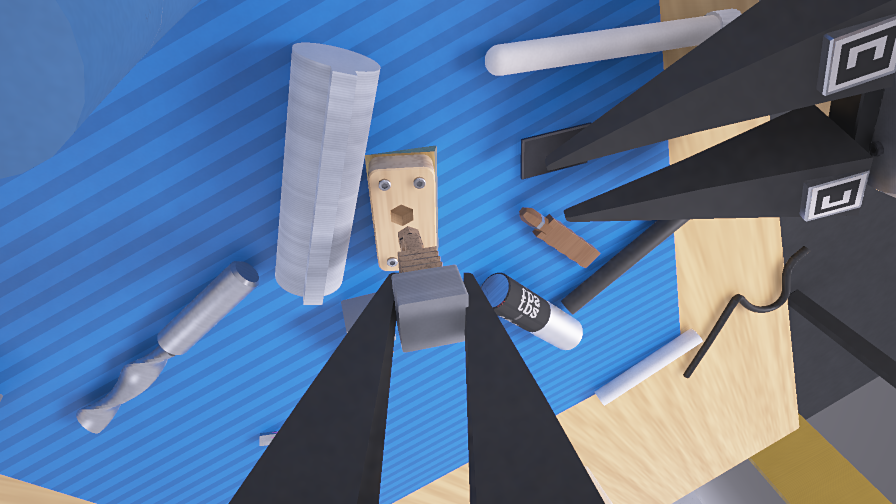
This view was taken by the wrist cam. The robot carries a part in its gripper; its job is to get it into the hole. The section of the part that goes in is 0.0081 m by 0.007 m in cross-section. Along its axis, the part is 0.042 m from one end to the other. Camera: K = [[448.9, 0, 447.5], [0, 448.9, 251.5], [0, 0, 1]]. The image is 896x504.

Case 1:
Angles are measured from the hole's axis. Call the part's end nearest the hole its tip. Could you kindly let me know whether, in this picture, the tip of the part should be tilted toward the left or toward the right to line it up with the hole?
The tip should be tilted toward the right.
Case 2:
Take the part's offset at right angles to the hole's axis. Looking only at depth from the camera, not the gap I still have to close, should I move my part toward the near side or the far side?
Toward the near side.
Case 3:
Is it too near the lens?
No
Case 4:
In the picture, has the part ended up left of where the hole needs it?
No
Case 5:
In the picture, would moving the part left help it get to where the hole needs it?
Yes
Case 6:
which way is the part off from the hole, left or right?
right
